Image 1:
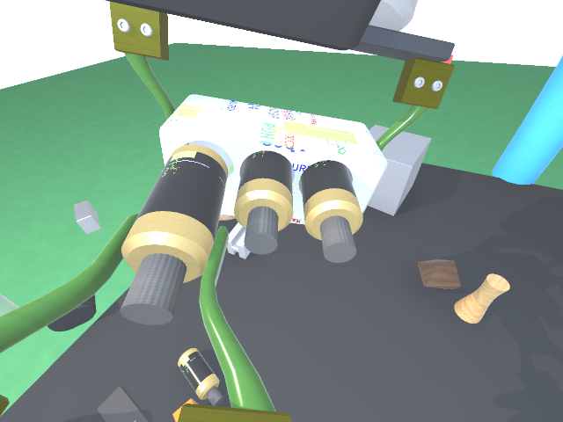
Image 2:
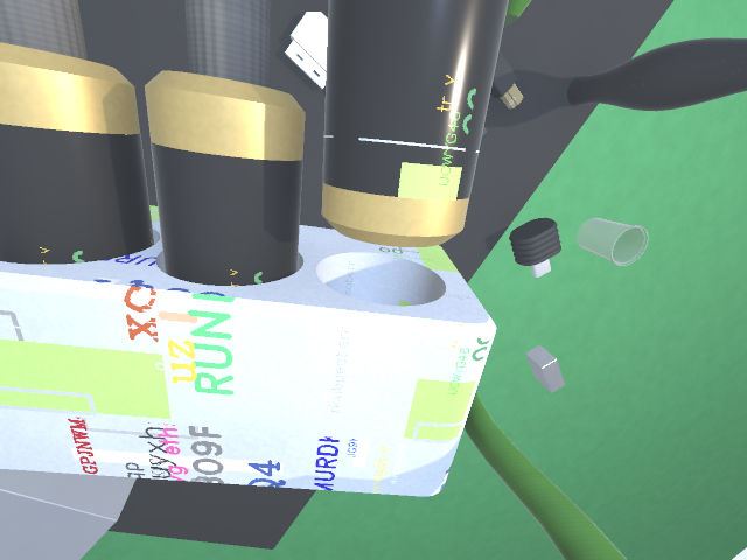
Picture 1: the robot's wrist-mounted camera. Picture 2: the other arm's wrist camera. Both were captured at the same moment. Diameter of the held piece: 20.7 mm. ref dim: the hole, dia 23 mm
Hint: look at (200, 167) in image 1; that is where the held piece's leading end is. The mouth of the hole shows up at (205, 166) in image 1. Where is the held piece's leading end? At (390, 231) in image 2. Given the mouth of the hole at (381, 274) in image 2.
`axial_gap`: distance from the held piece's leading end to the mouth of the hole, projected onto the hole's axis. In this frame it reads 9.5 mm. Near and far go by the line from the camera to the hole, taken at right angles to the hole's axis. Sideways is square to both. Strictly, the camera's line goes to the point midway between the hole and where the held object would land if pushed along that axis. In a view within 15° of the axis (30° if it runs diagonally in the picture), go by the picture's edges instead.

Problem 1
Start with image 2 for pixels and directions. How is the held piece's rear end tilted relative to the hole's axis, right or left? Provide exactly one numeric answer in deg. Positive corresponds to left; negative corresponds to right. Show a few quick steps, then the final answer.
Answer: Leading end at (390, 231)
20 mm back along its center line: (408, 77)
If it were straight, that would be at (416, 78)
The difference has a component of 7.8 px left
At about 7.88 px/mm, that's 7.8 / 7.88 = 1.0 mm
Its rear end leans asin(1.0 / 20) = 3° that way, so its leading end points right
Answer: 3
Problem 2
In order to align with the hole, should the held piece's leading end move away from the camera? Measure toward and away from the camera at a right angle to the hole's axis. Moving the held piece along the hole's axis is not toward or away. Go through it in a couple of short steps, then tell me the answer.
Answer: Image 2: leading end at (390, 231), hole at (381, 274)
Image 1: leading end at (200, 167), hole at (205, 166)
Let g be the gap along the axis, d the offset away from image 2's camera, and s the offset to the right in image 2
s ≈ 0.3 mm
In image 2 it looks 6.7 mm out along the axis: 0.93 g + 0.37 d = 6.7
In image 1 it looks 1.0 mm out along the axis: 0.58 g + 0.79 d + 0.2 s = 1.0
Solving: g = 9.5 mm, d = -5.8 mm
Answer: yes
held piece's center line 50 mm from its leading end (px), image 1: (154, 293)
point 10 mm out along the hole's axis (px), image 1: (199, 180)
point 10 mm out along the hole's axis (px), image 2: (390, 219)
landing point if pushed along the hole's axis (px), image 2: (381, 288)
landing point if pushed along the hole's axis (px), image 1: (206, 154)
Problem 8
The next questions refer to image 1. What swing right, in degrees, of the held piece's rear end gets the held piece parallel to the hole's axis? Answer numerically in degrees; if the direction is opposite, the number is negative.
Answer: -3
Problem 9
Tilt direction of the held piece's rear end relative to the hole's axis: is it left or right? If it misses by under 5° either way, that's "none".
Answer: none
